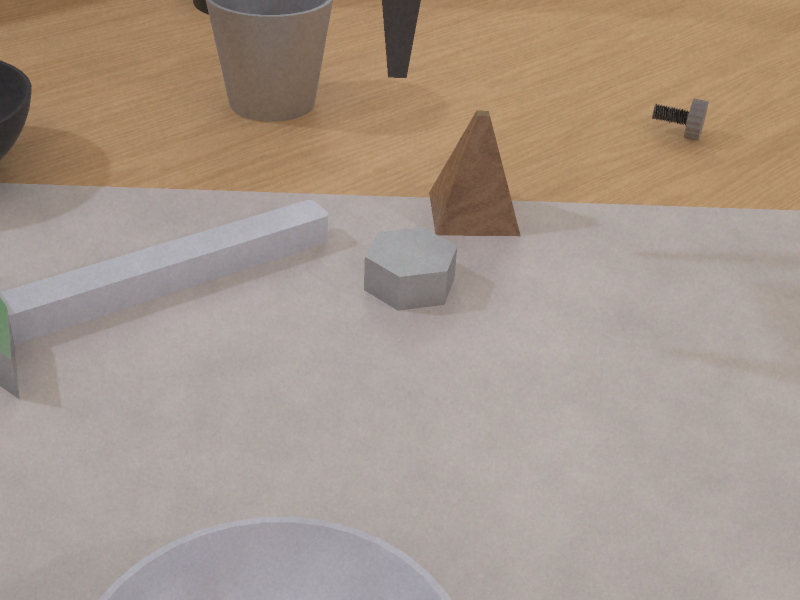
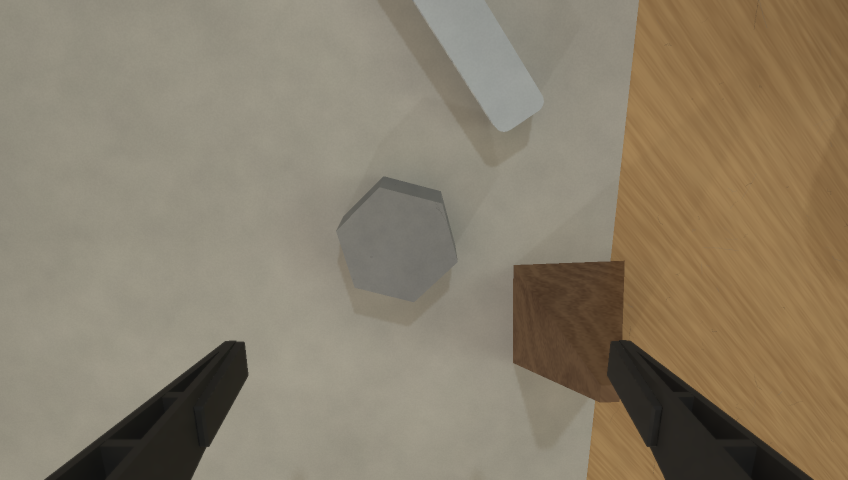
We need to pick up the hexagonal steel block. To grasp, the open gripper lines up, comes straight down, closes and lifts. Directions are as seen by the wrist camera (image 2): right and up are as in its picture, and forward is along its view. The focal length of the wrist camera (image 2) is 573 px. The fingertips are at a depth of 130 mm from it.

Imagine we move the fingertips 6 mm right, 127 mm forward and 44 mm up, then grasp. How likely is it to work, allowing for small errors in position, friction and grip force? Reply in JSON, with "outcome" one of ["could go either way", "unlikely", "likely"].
{"outcome": "unlikely"}

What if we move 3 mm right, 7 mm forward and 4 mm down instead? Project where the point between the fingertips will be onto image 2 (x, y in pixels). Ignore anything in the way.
(438, 368)

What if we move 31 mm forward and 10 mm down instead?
(426, 372)

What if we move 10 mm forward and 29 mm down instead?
(427, 467)

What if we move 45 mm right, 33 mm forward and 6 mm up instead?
(582, 312)
